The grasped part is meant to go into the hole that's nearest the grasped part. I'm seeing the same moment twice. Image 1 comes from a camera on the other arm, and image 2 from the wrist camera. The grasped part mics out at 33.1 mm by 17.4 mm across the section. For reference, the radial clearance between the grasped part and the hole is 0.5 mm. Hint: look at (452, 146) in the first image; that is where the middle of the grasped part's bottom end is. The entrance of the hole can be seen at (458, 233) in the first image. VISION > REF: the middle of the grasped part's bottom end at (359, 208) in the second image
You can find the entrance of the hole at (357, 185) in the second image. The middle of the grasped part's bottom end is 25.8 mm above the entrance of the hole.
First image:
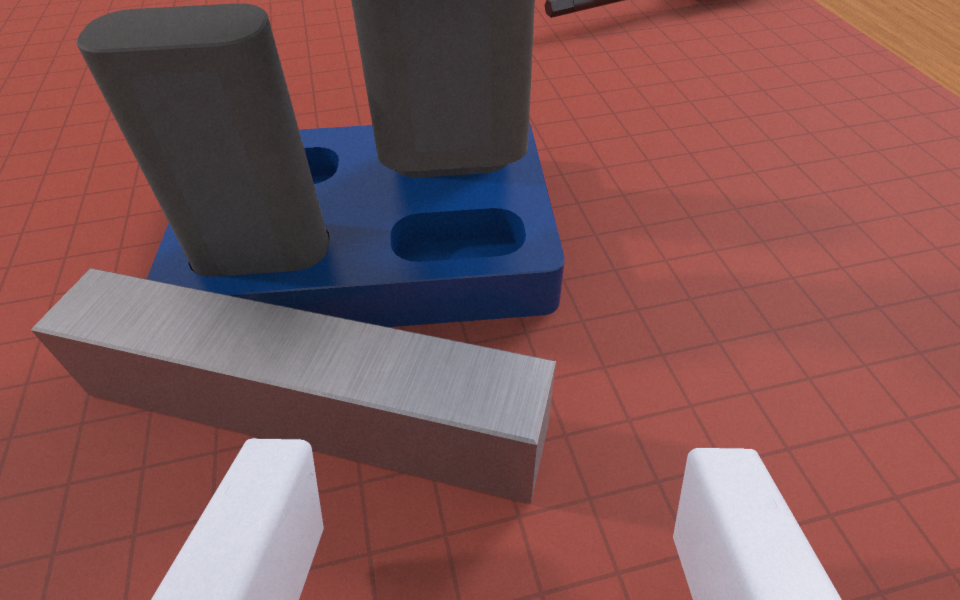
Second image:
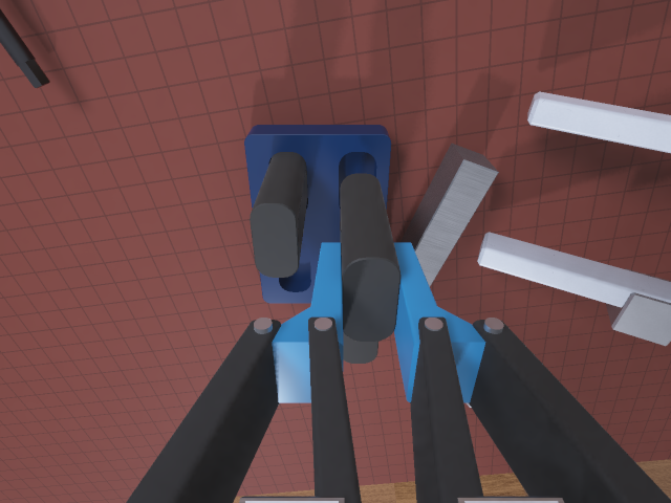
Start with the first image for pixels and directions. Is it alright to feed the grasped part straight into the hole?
Yes. It's lined up and straight, so guide it straight in.
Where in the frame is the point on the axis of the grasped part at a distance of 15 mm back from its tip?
(448, 83)
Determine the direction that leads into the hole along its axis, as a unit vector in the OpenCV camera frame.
[0.02, 0.67, 0.74]
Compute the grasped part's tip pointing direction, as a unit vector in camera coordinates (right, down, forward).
[0.02, 0.67, 0.74]
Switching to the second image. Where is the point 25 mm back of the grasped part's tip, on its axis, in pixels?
(362, 237)
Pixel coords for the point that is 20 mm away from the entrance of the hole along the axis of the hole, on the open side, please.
(359, 202)
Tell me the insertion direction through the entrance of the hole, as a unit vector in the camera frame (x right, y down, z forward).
[0.00, -0.53, 0.85]
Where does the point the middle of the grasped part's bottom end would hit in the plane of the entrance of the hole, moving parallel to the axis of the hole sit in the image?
(357, 185)
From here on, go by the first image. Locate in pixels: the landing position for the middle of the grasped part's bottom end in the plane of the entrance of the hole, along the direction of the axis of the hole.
(458, 233)
